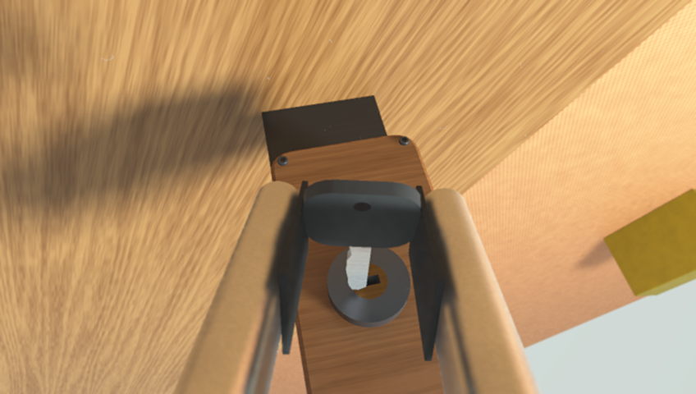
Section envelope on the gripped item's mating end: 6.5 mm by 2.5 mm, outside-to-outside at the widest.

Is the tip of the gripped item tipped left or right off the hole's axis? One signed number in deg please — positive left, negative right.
-0.3

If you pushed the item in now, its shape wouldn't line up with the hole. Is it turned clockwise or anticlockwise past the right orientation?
It's turned clockwise past it.

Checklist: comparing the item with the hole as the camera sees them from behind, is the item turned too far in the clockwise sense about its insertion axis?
Yes

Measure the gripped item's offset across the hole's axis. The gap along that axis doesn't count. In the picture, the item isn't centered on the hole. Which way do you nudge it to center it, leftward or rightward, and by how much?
Rightward, 4.1 mm

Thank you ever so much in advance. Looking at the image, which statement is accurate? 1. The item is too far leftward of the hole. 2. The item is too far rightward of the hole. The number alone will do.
1

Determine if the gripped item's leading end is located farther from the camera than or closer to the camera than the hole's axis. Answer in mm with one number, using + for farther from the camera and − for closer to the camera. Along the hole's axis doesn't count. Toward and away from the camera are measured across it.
-4.0

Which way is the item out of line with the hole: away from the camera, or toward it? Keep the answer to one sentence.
It is out of line toward the camera.

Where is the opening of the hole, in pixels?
(368, 280)

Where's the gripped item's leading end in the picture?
(355, 285)

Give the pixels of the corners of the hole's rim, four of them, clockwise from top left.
(357, 278), (378, 274), (380, 283), (359, 287)

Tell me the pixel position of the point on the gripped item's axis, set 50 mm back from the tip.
(361, 209)

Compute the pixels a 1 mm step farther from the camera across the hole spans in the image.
2.8

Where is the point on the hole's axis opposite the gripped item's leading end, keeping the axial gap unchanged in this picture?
(369, 275)

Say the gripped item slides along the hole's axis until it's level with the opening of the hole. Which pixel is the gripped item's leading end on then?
(354, 290)
